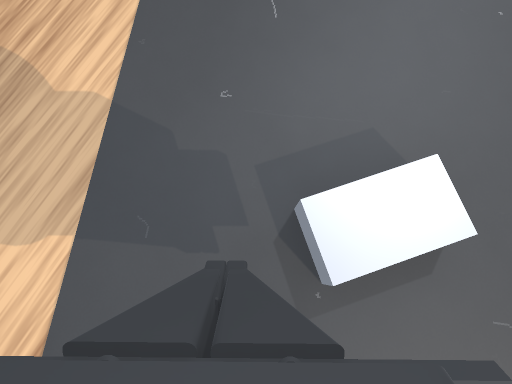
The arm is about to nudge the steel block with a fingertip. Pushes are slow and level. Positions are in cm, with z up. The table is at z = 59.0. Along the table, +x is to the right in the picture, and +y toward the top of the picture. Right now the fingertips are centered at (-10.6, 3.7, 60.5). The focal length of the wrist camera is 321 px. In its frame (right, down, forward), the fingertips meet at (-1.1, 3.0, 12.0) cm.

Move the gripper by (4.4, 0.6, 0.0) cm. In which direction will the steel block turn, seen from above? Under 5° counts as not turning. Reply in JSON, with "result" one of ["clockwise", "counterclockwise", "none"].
{"result": "counterclockwise"}
